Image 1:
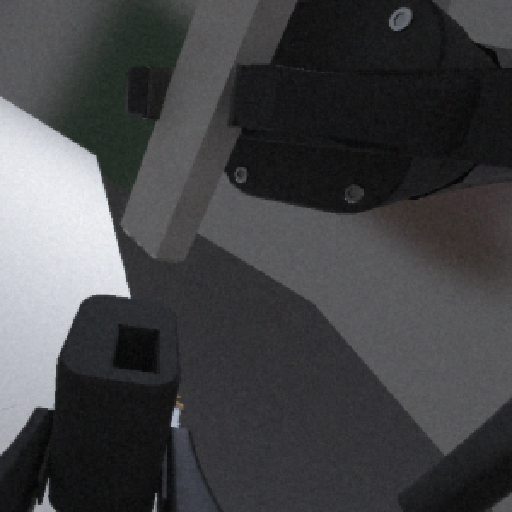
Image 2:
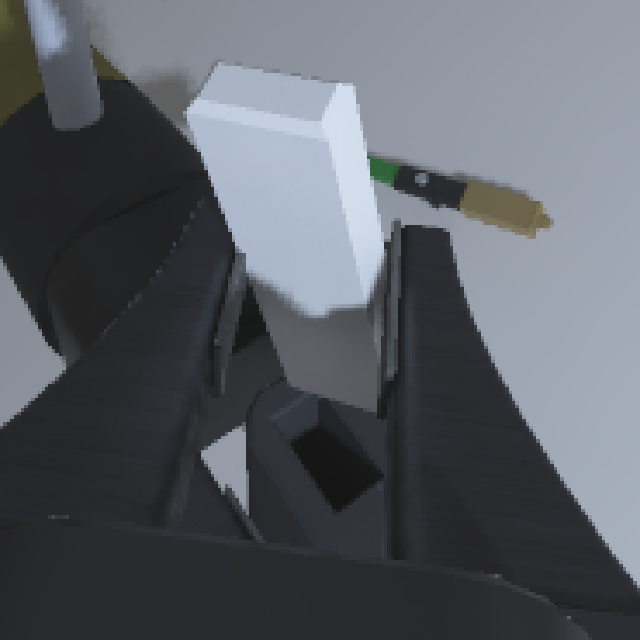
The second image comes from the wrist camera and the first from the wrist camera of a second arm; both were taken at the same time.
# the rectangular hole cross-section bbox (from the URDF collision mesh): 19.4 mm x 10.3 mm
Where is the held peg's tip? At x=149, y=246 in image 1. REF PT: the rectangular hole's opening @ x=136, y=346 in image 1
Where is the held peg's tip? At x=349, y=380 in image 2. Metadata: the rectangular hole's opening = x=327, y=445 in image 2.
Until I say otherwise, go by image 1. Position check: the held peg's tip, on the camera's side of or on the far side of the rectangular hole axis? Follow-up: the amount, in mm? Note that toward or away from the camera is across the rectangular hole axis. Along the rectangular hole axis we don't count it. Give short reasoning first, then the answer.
Image 1: tip at x=149, y=246, rectangular hole at x=136, y=346
Image 2: tip at x=349, y=380, rectangular hole at x=327, y=445
Let g be the gap along the axis, d the offset away from image 1's camera, and s the offset to the right in image 1
s ≈ -0.7 mm
In image 1 it looks 23.0 mm out along the axis: 0.86 g + 0.51 d = 23.0
In image 2 it looks 9.2 mm out along the axis: 0.48 g - 0.7 d - 0.53 s = 9.2
Solving: g = 24.3 mm, d = 4.1 mm
Answer: far side, 4.1 mm
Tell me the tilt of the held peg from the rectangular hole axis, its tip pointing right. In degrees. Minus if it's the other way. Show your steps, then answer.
Tip at x=149, y=246
30 mm back along its center line: x=201, y=112
If it were straight, that would be at x=170, y=104
The difference has a component of 31.8 px right
At about 4.98 px/mm, that's 31.8 / 4.98 = 6.4 mm
Its tail end leans asin(6.4 / 30) = 12° that way, so its tip points left
Answer: -12
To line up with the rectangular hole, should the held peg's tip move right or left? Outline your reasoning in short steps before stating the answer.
Tip at x=149, y=246, rectangular hole at x=136, y=346
Gap along the axis ≈ 24.4 mm
Pushed straight in, it lands at x=135, y=338
Its miss has a component of 2.9 px left
Scale that way ≈ 4.02 px/mm
Offset = 2.9 / 4.02 = 0.7 mm
Answer: right
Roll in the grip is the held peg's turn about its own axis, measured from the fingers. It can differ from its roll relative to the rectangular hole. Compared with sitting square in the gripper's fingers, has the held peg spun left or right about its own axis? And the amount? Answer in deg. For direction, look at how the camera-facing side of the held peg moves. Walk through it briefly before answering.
Across its tip, its midline runs from x=139, y=245 to x=158, y=248
Square in the fingers, that would run from x=141, y=246 to x=156, y=247
So it's rolled about 14° left
Answer: left, 14°
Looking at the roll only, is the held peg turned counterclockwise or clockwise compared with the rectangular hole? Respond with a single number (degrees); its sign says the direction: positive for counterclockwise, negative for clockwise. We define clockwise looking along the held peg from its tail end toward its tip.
33
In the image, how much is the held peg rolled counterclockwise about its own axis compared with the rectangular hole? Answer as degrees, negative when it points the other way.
33
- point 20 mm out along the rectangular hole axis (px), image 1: x=148, y=270
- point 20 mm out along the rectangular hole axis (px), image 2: x=330, y=379
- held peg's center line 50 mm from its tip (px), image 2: x=296, y=195
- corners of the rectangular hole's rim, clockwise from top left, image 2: x=273, y=419, x=319, y=387, x=384, y=473, x=336, y=510
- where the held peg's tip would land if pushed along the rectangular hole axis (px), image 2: x=343, y=462
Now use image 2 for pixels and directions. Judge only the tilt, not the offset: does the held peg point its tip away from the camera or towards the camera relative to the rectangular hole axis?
away
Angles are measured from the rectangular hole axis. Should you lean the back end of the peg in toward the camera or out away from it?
away
